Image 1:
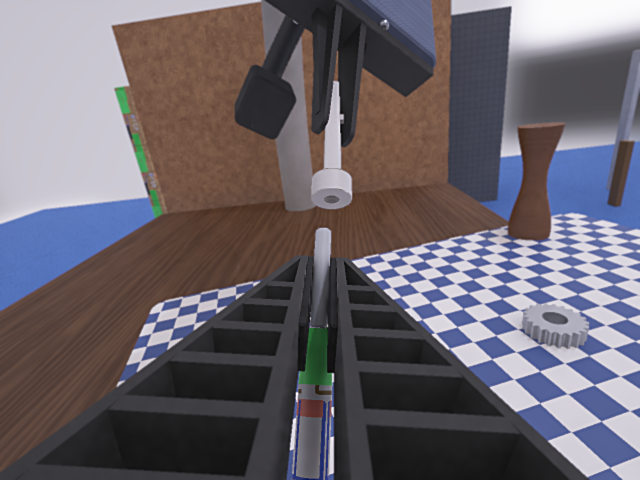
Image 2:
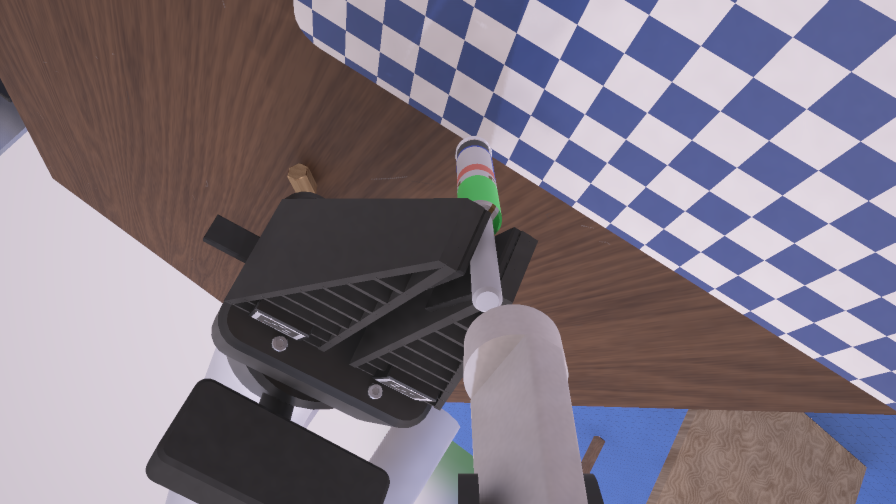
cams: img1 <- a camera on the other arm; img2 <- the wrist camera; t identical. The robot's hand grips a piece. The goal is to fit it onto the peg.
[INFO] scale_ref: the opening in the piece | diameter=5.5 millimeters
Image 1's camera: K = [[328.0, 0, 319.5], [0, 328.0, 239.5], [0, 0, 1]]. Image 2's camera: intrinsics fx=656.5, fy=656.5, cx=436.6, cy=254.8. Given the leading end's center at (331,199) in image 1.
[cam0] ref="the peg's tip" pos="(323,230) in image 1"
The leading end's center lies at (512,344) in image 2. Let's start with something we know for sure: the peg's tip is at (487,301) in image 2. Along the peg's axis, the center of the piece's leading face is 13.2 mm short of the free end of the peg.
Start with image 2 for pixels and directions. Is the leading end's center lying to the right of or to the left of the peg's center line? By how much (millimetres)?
Right, 3.1 mm
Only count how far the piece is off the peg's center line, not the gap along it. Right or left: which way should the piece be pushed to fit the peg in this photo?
It should be pushed to the left.
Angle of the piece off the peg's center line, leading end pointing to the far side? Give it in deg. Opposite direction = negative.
1
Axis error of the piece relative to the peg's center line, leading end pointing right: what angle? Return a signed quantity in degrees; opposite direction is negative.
1
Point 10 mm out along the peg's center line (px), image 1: (324,204)
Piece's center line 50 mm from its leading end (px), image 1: (332,95)
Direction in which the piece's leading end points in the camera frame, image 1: [-0.02, 0.92, -0.40]
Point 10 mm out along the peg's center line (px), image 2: (490,335)
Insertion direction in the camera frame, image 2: [0.02, -0.46, 0.89]
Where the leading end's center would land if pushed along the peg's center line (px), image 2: (505,298)
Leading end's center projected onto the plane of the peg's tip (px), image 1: (330,233)
